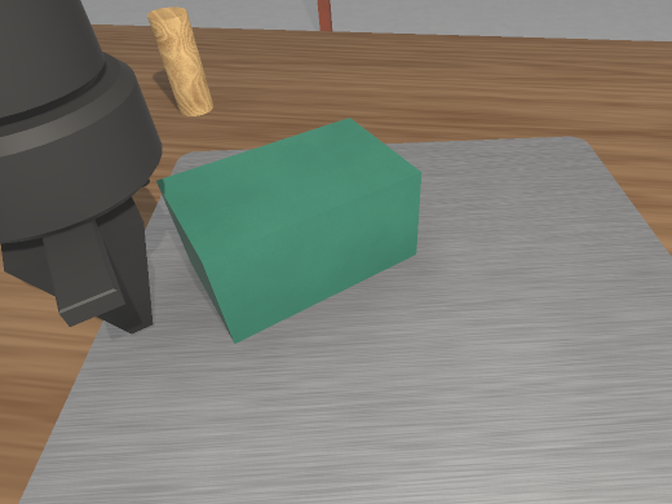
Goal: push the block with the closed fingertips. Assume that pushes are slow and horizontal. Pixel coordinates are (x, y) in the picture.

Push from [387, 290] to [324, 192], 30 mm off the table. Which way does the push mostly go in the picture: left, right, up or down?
up

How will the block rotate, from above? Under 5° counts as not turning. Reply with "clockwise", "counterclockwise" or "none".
counterclockwise
